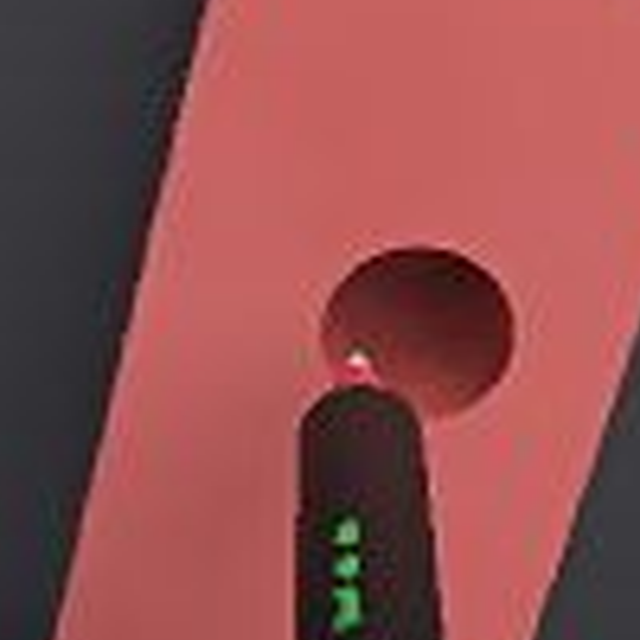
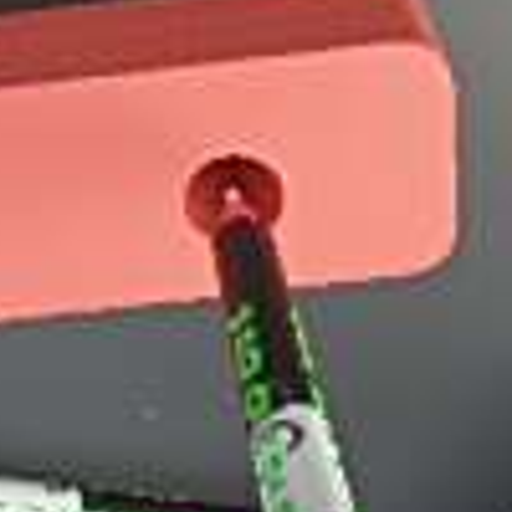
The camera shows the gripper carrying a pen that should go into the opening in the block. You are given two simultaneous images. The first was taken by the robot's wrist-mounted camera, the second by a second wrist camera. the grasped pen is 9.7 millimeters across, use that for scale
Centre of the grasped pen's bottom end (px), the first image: (357, 360)
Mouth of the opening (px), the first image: (418, 335)
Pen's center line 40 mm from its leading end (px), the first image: (367, 588)
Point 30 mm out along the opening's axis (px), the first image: (421, 514)
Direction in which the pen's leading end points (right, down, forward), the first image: [-0.03, -0.25, 0.97]
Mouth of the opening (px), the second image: (233, 200)
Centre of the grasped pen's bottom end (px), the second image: (230, 192)
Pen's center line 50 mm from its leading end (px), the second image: (275, 377)
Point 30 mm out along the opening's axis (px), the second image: (241, 298)
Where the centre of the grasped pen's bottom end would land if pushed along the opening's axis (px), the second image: (228, 172)
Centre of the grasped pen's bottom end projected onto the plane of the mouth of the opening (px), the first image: (358, 324)
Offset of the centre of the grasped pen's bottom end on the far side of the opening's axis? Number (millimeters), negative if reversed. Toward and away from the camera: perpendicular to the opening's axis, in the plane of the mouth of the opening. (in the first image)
-1.1
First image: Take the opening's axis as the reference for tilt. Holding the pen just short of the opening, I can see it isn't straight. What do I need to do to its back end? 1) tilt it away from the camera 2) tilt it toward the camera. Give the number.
1
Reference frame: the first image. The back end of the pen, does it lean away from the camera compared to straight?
No
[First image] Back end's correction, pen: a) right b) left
b
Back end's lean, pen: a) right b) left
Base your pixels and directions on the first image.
a
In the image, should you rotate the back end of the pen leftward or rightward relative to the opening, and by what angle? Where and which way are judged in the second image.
Leftward, 5°
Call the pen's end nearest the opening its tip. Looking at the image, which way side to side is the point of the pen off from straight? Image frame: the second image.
Left
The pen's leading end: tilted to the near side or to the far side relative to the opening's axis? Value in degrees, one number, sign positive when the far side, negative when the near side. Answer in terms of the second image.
-1
